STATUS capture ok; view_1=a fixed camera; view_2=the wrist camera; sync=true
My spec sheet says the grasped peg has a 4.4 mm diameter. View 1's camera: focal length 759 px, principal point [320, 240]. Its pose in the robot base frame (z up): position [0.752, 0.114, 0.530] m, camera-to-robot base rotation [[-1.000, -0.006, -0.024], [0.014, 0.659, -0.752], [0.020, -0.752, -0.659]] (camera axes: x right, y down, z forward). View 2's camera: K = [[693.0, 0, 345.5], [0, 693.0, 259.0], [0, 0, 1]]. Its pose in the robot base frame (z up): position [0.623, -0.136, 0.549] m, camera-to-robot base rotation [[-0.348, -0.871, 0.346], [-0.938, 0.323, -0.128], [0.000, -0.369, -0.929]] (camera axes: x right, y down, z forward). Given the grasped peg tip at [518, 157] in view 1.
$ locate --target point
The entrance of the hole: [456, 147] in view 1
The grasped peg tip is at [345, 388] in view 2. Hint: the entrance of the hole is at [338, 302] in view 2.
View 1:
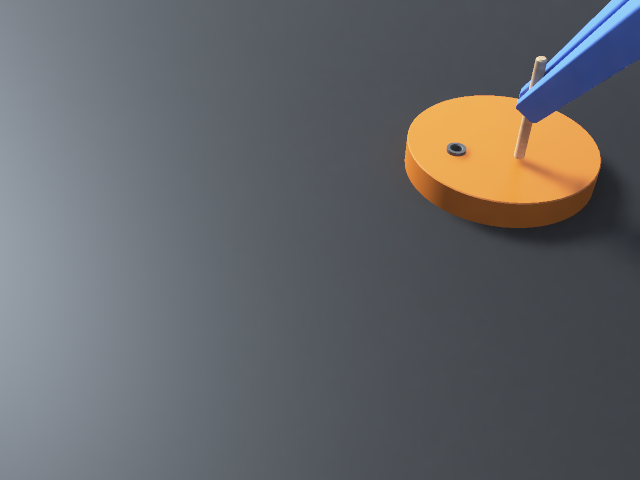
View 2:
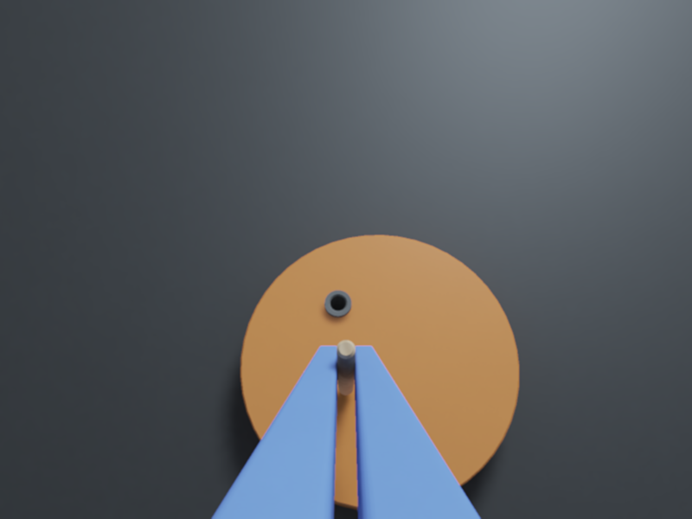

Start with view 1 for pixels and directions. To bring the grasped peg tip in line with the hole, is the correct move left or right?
left
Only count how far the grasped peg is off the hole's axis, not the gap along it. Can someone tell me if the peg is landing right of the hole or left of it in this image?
It's landing right of it.
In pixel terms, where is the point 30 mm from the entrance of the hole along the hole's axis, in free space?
[466, 86]
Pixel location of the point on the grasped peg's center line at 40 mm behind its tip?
[538, 72]
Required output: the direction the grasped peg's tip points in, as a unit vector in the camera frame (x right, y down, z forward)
[-0.02, 0.75, 0.66]
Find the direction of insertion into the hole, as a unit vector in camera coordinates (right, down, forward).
[-0.02, 0.75, 0.66]
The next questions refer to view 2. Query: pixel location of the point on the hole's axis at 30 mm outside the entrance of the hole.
[336, 268]
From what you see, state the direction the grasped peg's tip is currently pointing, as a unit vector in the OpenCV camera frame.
[0.00, 0.37, 0.93]
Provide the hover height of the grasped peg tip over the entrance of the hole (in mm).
0 mm
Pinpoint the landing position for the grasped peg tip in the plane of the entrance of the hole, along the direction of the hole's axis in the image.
[345, 388]
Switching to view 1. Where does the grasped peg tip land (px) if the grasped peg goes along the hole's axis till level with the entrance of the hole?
[518, 157]
